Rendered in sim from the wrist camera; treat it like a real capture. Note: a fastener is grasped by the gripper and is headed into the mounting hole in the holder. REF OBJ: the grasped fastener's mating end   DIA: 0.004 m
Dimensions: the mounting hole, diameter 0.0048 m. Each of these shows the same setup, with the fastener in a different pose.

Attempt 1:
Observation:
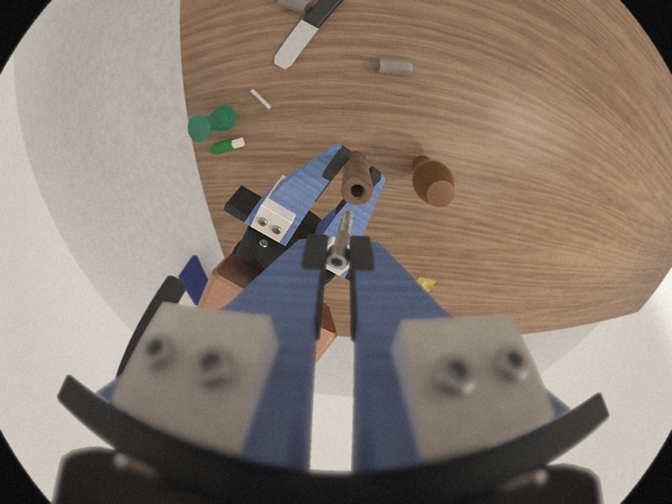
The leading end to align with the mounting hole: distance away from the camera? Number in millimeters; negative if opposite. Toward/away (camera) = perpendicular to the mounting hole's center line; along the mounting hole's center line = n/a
-7.0

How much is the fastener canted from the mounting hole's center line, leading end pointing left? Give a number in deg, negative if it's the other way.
-6

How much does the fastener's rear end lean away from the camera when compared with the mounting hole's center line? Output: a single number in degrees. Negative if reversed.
5

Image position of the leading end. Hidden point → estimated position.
[348, 214]

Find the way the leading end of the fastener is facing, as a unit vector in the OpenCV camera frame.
[0.17, -0.66, 0.73]

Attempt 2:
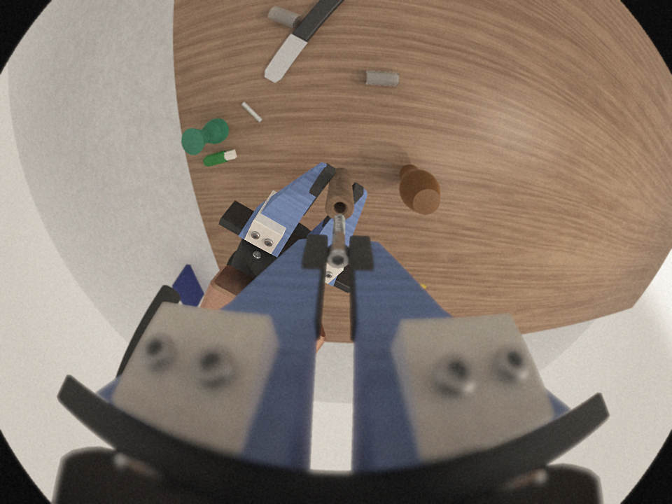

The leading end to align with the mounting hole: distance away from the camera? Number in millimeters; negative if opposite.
0.0

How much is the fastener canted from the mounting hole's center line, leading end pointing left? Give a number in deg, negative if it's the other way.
0

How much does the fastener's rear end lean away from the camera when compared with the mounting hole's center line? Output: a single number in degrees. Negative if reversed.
0

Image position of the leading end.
[339, 218]

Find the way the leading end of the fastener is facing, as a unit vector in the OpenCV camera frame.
[0.03, -0.58, 0.81]

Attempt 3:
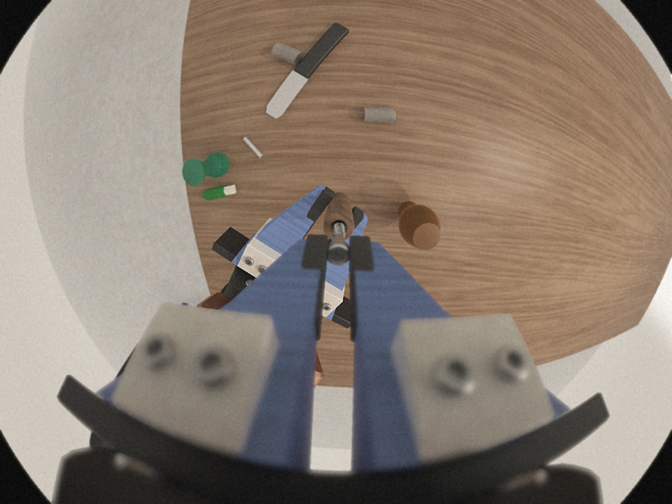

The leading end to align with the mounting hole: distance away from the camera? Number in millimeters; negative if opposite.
-0.1

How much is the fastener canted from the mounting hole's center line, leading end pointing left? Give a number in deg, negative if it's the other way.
0

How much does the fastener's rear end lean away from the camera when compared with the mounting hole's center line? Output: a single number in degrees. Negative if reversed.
0

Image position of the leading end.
[339, 227]

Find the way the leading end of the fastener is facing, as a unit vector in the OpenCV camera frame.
[0.02, -0.41, 0.91]

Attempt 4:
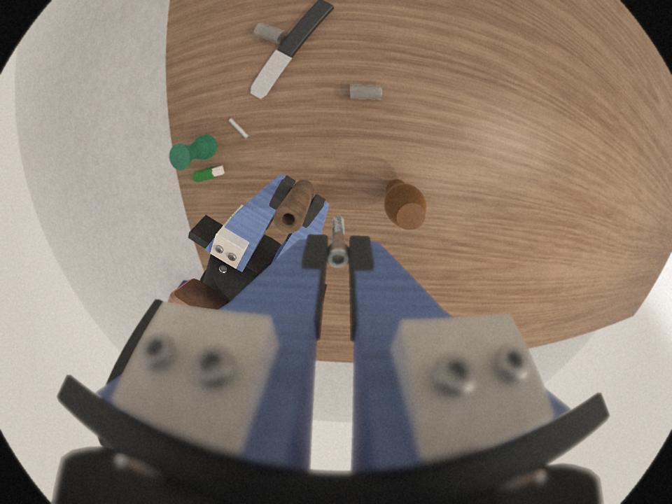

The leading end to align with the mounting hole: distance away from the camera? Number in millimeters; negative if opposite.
5.9

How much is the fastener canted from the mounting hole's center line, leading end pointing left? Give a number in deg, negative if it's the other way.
2

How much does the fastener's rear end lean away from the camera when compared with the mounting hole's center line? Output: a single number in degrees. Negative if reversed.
2

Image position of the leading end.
[338, 220]

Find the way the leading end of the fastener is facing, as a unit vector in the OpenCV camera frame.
[0.01, -0.56, 0.83]

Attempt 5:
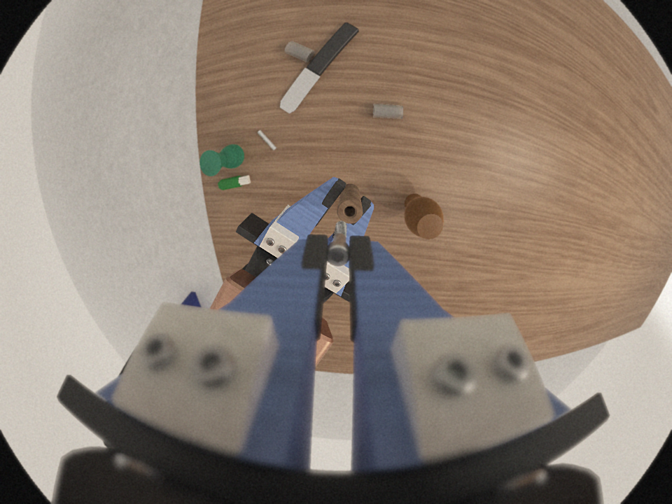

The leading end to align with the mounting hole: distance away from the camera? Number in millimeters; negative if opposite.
0.5

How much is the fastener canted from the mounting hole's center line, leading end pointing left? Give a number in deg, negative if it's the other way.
0

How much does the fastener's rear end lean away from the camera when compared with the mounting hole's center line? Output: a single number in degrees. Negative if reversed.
0

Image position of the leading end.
[341, 225]

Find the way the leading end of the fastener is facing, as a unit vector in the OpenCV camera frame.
[0.06, -0.45, 0.89]

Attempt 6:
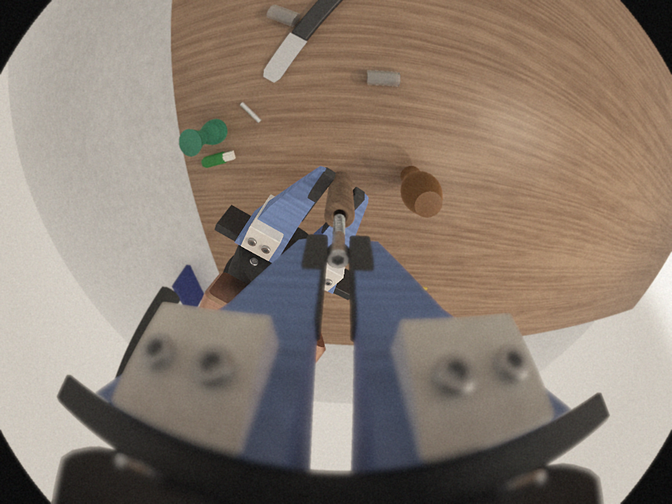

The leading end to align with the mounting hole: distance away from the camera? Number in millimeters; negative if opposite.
0.2

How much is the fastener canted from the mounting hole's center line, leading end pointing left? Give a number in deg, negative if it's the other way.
0

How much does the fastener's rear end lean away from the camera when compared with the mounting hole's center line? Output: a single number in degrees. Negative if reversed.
0

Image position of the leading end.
[339, 218]

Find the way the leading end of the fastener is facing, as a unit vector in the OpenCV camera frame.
[0.03, -0.58, 0.81]

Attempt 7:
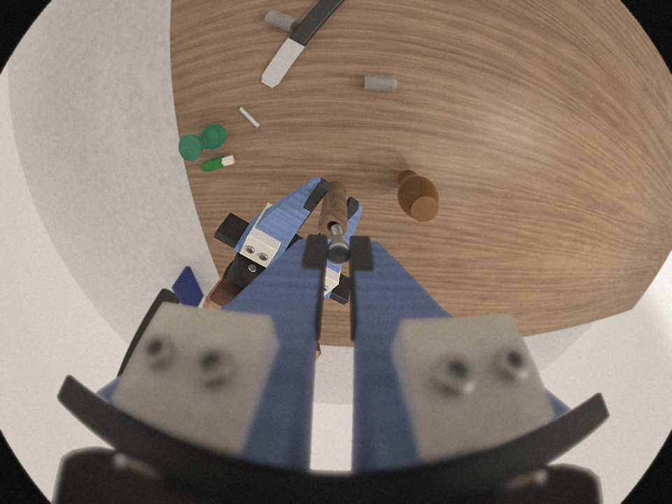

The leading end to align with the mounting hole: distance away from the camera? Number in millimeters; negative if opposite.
1.8

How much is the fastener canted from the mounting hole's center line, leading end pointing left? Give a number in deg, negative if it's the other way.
2

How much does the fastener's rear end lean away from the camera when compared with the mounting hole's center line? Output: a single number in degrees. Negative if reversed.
-14

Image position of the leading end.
[336, 229]

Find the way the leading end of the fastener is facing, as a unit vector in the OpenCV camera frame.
[-0.03, -0.37, 0.93]

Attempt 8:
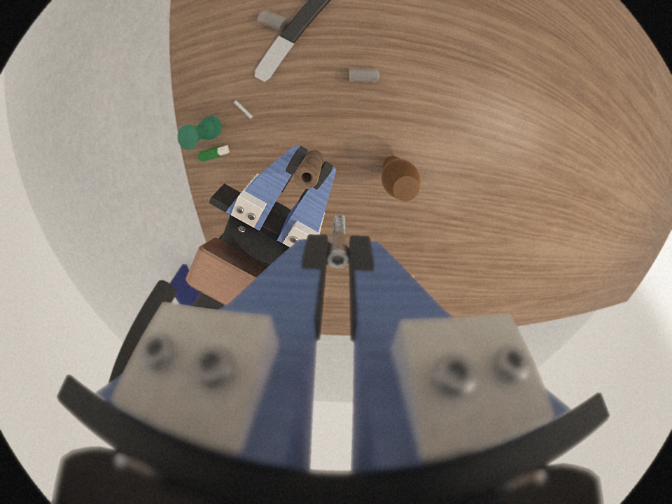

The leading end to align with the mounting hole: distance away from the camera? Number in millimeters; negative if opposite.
-2.6

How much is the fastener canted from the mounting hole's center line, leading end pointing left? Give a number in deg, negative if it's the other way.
-1

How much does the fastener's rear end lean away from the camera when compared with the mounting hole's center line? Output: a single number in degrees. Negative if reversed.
0

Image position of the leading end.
[339, 218]

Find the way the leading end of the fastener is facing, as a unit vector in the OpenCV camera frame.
[0.03, -0.58, 0.81]
